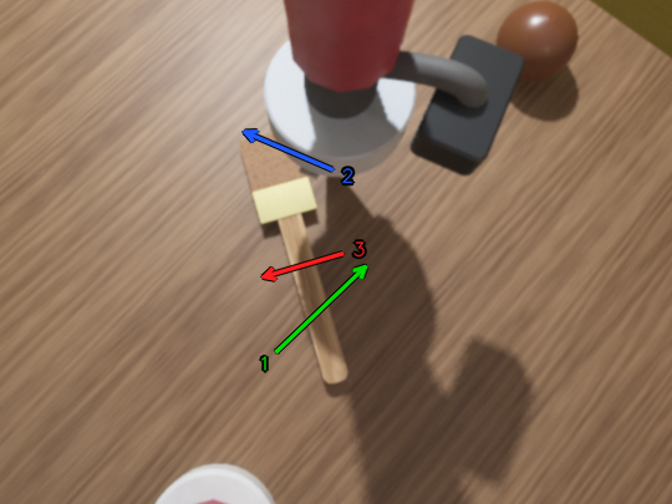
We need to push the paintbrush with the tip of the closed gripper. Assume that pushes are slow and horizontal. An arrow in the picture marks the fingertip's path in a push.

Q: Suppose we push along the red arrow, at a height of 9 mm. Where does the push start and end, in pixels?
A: From (342, 253) to (263, 276)

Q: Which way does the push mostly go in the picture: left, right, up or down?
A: left

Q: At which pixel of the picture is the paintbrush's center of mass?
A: (292, 226)

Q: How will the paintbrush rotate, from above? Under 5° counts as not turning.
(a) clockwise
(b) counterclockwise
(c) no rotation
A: a
